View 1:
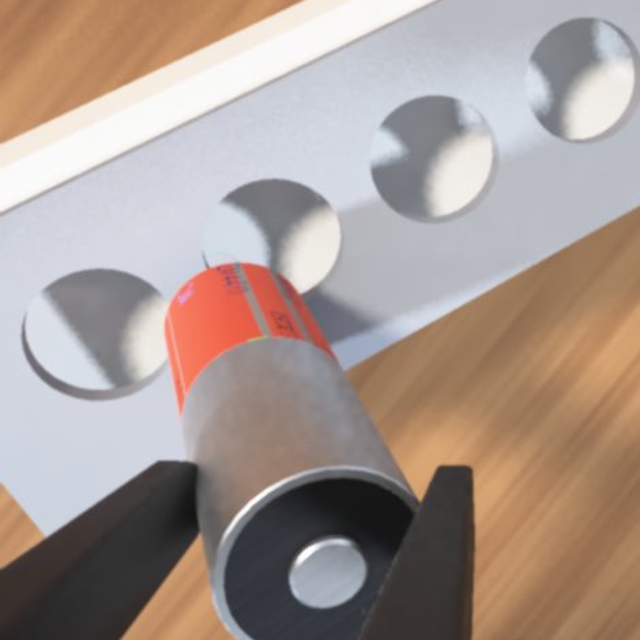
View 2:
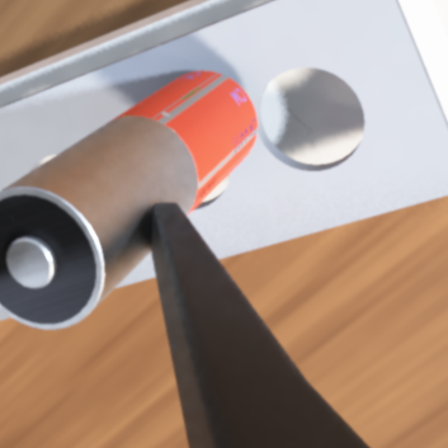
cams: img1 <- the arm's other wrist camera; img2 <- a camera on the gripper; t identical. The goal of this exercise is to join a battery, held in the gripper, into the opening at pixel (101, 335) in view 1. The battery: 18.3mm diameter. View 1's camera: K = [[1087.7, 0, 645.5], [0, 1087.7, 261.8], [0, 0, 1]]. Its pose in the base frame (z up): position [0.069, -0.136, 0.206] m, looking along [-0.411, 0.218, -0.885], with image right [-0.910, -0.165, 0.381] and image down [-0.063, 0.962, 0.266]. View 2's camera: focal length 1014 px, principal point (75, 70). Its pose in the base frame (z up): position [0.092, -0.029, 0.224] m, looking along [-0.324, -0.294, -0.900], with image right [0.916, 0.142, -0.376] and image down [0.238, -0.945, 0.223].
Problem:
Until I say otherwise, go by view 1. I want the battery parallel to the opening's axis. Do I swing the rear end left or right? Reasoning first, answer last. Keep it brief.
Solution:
Tip at (237, 326)
50 mm back along its center line: (298, 489)
If it were straight, that would be at (262, 493)
The difference has a component of 35.5 px right
At about 11.01 px/mm, that's 35.5 / 11.01 = 3.2 mm
Its rear end leans asin(3.2 / 50) = 4° that way, so its tip points left
=> Left
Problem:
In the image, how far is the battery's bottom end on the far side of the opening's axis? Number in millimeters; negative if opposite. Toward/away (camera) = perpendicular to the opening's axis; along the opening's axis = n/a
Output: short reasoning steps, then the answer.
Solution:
View 1: tip at (237, 326), opening at (101, 335)
View 2: tip at (207, 120), opening at (309, 120)
Let g be the gap along the axis, d the offset away from view 1's camera, and s the offset to the right in view 1
s ≈ 16.7 mm
In view 1 it looks -3.5 mm out along the axis: 0.33 g + 0.93 d - 0.15 s = -3.5
In view 2 it looks 9.4 mm out along the axis: 0.31 g - 0.89 d + 0.34 s = 9.4
Solving: g = 4.4 mm, d = -2.6 mm
=> -2.6
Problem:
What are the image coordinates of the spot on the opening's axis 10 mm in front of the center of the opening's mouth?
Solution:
(96, 361)
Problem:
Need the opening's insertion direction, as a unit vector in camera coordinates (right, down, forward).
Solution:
[-0.38, -0.27, 0.89]
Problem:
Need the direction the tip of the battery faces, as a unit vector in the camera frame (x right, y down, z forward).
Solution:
[-0.44, -0.26, 0.86]
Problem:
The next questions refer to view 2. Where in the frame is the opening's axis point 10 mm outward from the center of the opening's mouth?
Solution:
(298, 136)
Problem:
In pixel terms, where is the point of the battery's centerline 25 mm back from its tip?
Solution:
(155, 162)
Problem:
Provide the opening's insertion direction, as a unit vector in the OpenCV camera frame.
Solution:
[0.38, -0.22, 0.90]
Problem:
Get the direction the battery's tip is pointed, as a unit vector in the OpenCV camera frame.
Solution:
[0.43, -0.21, 0.87]
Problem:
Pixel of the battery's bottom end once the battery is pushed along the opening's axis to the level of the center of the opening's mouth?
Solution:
(213, 114)
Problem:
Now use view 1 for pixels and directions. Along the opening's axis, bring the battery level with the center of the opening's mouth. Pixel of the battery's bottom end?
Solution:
(235, 316)
